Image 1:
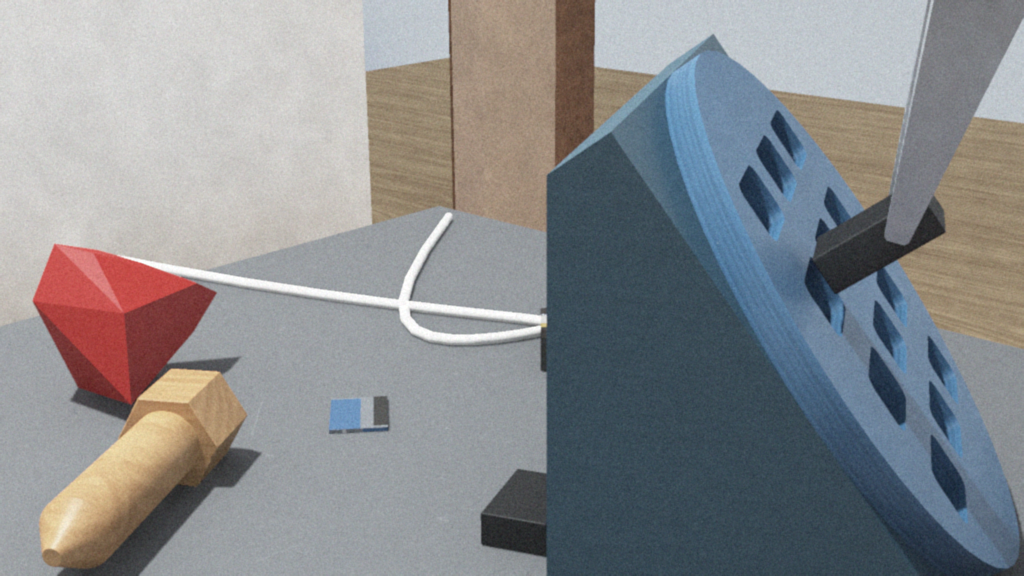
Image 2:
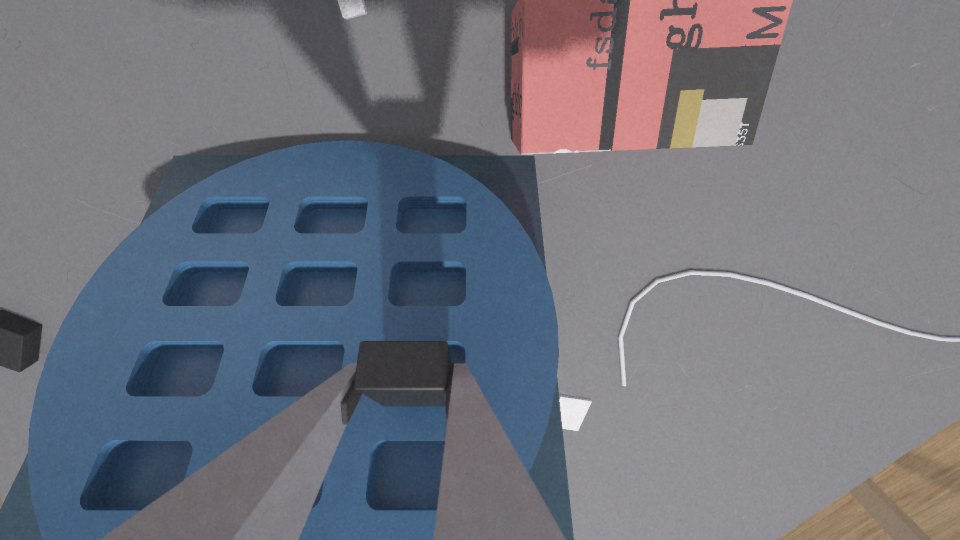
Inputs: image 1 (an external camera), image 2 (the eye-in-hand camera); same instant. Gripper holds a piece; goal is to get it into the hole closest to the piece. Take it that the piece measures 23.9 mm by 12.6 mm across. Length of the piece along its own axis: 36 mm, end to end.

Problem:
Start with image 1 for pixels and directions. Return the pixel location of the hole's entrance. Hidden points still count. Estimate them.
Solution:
[825, 295]

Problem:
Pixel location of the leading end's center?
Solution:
[825, 265]

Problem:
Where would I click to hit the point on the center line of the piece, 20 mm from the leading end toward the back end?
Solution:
[885, 231]

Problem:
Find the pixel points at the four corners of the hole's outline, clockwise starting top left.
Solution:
[810, 253], [846, 306], [841, 340], [803, 284]

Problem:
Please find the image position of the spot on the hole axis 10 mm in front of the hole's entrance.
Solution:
[854, 279]

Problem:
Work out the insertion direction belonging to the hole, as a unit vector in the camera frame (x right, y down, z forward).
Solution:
[-0.77, 0.49, 0.40]

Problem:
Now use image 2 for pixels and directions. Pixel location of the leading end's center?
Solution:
[418, 387]

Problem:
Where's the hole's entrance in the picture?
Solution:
[422, 367]

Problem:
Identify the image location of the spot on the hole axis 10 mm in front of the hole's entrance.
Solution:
[419, 361]

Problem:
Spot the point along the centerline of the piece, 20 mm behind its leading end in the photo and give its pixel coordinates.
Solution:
[410, 376]

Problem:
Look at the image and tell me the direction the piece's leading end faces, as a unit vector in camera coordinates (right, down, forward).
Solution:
[0.00, 0.46, 0.89]

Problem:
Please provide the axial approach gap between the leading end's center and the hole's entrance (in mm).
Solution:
5 mm

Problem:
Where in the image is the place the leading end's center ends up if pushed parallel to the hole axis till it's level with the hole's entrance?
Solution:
[420, 389]

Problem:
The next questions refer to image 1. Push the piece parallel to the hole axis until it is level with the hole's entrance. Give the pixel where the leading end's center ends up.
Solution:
[811, 274]

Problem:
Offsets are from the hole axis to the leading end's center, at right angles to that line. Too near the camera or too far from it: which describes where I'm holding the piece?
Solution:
Too near the camera.

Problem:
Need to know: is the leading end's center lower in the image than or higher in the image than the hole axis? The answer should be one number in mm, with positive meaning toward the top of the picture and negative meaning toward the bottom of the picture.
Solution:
8

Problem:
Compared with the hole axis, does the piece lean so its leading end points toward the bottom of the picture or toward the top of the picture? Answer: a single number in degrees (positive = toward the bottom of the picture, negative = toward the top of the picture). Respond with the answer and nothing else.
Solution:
0.0

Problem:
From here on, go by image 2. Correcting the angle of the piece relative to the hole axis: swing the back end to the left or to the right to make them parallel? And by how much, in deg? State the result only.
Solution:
0.0 degrees
